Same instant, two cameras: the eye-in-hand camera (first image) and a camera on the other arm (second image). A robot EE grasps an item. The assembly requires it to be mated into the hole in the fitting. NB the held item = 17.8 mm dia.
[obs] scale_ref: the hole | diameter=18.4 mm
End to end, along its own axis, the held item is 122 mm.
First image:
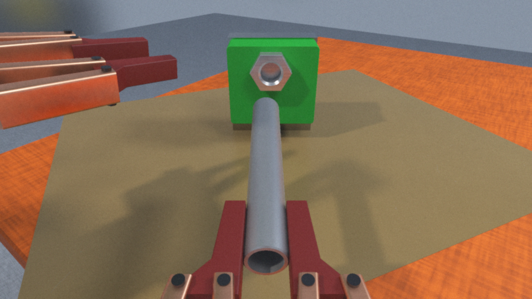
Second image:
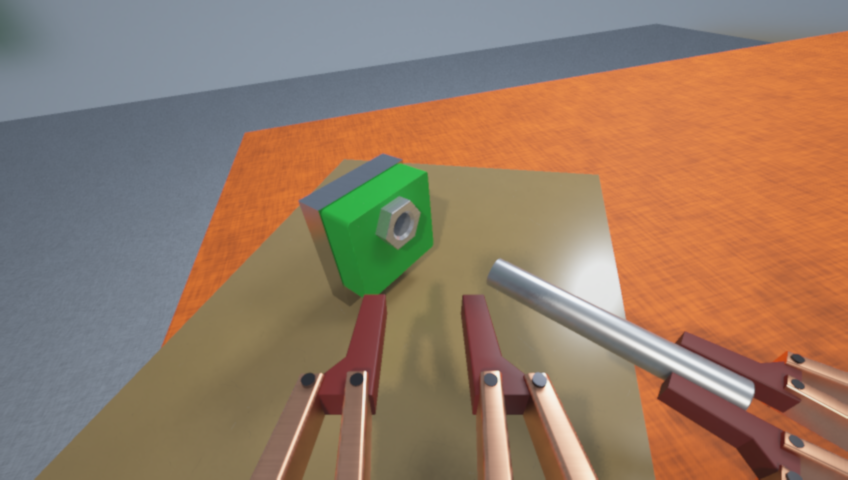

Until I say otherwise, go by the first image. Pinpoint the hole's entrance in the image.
[270, 73]
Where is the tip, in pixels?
[265, 109]
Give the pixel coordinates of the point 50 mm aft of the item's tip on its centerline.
[265, 151]
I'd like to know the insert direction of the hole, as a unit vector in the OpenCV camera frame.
[0.00, -0.52, 0.86]
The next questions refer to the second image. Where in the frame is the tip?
[494, 271]
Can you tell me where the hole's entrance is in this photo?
[404, 225]
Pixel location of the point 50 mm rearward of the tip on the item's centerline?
[576, 314]
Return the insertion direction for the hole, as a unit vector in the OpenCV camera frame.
[-0.77, -0.35, 0.53]
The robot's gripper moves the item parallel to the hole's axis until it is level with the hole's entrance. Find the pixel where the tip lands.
[400, 228]
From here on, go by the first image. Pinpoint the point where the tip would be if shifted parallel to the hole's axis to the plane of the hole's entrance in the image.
[265, 73]
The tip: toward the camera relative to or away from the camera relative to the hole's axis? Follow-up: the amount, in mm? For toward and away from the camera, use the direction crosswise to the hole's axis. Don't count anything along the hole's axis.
Away, 0.1 mm
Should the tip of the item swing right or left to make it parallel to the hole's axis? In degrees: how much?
0.0°
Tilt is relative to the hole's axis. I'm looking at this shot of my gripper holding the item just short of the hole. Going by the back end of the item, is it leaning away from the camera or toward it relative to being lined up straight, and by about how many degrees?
Away from the camera, 4.1°
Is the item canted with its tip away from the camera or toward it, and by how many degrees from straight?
Tip toward the camera, 4.1°
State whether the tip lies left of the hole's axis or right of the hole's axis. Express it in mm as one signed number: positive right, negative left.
-4.4
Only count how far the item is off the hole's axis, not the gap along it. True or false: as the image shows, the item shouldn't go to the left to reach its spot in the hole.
True
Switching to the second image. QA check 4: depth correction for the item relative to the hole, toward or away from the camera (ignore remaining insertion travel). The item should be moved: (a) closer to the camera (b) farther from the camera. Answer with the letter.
b
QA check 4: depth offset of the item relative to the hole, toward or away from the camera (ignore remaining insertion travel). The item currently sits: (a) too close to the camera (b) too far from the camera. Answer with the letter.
a
